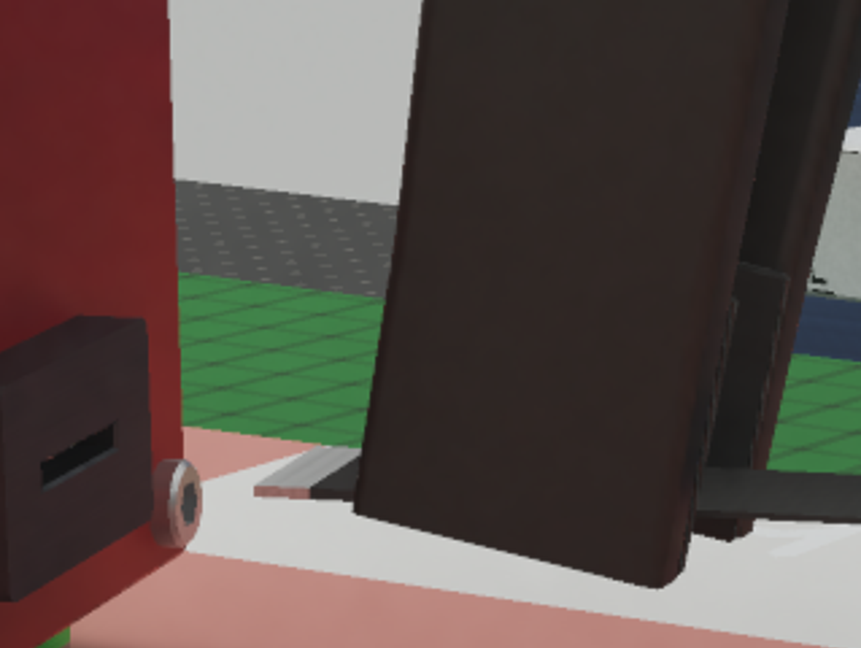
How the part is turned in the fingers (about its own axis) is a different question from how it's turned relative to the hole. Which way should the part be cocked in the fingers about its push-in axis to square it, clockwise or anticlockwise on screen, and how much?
clockwise, 3.8°
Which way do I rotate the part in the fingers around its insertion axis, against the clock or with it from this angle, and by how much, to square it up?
With the clock, 3.8°
